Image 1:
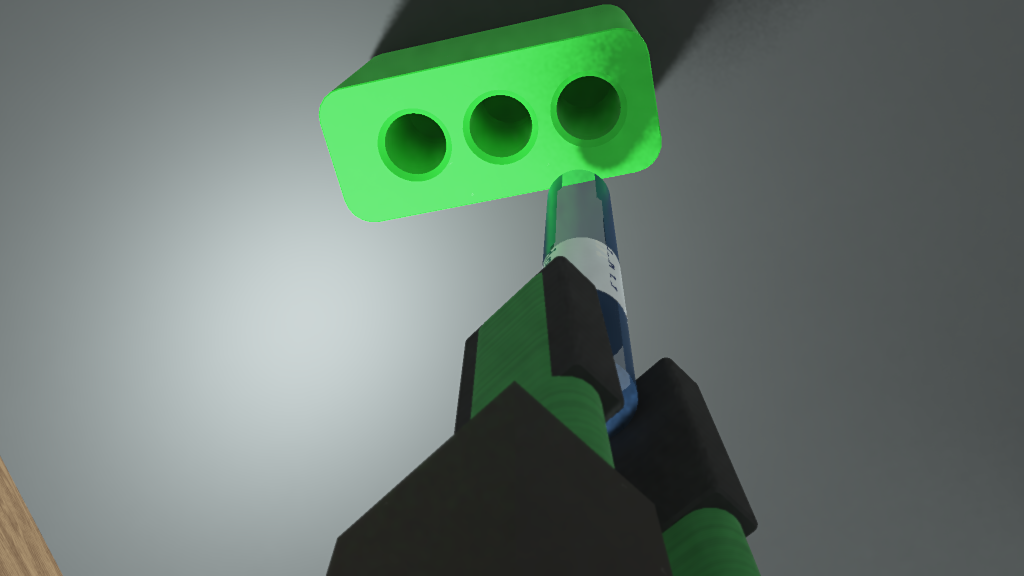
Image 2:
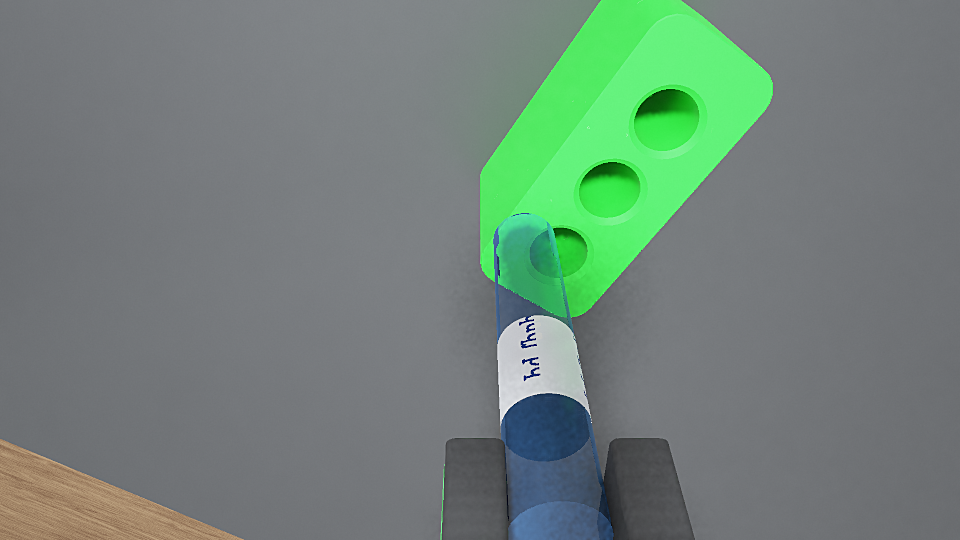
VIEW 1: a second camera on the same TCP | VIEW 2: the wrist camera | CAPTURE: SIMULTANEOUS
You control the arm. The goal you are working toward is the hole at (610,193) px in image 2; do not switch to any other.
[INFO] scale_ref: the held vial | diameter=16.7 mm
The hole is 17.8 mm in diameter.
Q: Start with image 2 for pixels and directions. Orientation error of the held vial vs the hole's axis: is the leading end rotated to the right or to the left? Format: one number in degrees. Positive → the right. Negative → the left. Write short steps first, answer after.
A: Leading end at (523, 239)
50 mm back along its center line: (537, 351)
If it were straight, that would be at (536, 354)
The difference has a component of 1.4 px to the right
At about 4.72 px/mm, that's 1.4 / 4.72 = 0.3 mm
Its back end leans asin(0.3 / 50) = 0° that way
=> 0

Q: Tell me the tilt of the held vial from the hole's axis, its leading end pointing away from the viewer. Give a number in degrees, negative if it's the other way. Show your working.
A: If it were straight, the held vial would be seen about 29° from end-on
It's seen about 28° from end-on
Its back end leans 29 - 28 = 1° toward the viewer, so its leading end points away from the viewer
=> +1
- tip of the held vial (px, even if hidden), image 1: (578, 198)
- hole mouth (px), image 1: (500, 128)
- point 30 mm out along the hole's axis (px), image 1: (492, 157)
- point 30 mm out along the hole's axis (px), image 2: (629, 244)
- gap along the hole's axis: 17.8 mm
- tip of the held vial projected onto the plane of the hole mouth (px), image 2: (520, 209)
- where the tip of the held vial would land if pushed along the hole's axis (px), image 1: (577, 178)
